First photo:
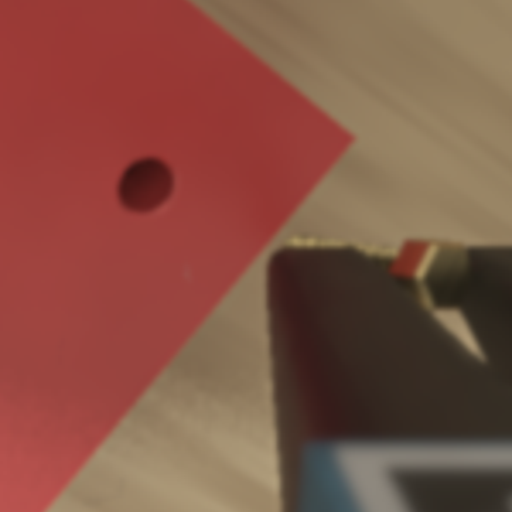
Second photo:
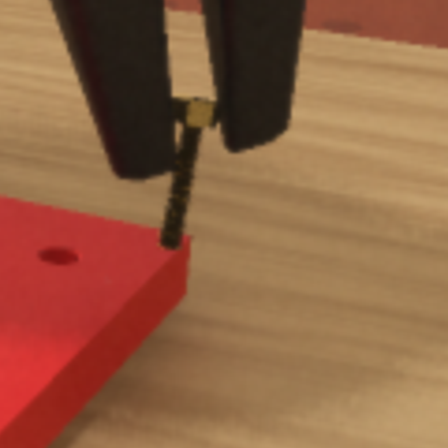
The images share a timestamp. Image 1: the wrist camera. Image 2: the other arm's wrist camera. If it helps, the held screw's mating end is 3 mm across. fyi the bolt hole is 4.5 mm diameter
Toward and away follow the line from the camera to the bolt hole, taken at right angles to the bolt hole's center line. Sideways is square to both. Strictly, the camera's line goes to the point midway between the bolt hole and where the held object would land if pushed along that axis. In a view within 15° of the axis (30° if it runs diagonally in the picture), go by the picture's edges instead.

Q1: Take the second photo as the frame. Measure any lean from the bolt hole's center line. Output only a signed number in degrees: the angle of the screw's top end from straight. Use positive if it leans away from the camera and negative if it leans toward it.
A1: 19

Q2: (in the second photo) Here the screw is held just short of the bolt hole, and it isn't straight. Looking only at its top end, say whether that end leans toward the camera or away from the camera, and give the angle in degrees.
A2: Away from the camera, 19°

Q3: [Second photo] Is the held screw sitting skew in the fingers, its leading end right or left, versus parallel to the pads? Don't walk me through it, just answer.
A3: left

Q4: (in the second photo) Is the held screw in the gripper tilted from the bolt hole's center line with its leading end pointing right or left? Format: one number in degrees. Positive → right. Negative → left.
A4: -6

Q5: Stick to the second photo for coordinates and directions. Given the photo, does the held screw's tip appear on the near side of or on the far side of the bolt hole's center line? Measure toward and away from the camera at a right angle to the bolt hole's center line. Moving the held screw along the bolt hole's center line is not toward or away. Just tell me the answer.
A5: near side

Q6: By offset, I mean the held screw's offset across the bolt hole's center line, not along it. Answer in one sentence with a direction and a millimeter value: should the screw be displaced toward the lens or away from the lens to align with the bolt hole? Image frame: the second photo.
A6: It should be displaced 1.8 mm away from the lens.

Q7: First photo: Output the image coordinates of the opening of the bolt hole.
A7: (147, 186)

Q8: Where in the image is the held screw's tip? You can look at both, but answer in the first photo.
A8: (294, 253)

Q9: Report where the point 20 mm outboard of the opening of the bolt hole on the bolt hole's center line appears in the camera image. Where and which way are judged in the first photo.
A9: (260, 294)

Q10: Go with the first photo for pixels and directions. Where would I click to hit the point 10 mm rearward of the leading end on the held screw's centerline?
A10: (382, 267)

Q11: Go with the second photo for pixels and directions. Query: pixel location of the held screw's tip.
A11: (169, 248)

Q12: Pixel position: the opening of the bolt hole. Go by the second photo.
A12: (59, 255)

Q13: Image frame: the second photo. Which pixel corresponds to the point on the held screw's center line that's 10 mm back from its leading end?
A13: (186, 158)

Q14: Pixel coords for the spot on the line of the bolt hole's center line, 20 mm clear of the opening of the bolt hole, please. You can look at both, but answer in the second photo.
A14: (67, 84)

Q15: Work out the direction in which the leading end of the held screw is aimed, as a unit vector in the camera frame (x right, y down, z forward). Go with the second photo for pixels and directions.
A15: [-0.16, 0.94, 0.30]

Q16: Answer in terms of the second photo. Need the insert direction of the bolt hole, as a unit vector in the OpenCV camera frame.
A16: [-0.02, 0.81, 0.59]

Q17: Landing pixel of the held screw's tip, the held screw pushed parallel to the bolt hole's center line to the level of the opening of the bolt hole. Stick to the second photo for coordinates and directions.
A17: (167, 268)

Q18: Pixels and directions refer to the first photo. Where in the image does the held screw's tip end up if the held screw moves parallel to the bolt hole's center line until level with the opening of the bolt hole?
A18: (280, 241)
